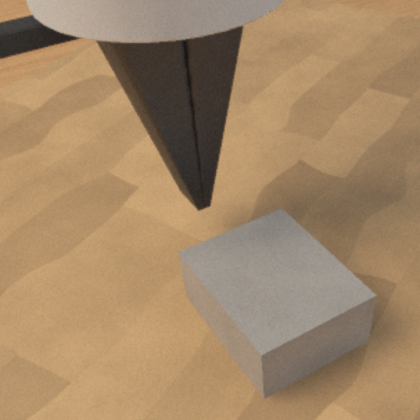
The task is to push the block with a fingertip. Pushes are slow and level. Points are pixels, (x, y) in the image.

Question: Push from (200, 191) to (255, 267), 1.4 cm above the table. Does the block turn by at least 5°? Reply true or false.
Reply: false

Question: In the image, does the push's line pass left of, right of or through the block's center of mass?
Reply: Through it

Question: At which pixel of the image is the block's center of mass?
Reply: (273, 296)
